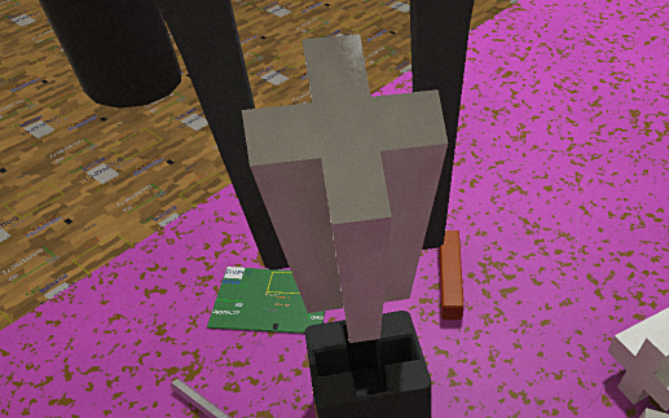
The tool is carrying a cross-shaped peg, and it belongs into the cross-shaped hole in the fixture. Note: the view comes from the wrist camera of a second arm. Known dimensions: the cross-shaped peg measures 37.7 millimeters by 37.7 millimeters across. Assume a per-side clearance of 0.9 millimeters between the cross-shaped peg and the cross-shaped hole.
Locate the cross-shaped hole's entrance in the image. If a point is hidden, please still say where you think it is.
(365, 354)
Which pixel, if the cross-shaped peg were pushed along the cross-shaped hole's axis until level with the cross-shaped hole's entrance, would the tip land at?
(362, 340)
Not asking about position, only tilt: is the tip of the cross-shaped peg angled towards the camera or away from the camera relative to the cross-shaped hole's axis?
Away
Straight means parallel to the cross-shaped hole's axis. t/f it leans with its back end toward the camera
true
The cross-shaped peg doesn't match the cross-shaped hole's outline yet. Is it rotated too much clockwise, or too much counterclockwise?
It's rotated too much clockwise.
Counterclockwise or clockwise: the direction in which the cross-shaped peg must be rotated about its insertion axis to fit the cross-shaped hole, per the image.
counterclockwise
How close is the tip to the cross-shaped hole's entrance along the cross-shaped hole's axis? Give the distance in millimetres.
25.3 mm
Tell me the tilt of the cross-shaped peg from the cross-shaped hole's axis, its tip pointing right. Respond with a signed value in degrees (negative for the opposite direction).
-1
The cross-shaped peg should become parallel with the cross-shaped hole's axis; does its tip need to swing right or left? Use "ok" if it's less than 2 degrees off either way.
ok
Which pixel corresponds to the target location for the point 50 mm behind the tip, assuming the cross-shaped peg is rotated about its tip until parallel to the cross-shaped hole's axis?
(340, 160)
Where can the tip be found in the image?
(356, 291)
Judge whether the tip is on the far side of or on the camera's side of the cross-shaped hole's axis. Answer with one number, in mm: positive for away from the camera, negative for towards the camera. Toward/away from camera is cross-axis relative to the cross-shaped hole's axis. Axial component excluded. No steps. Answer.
8.2
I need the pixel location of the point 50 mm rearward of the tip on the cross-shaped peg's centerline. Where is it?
(353, 235)
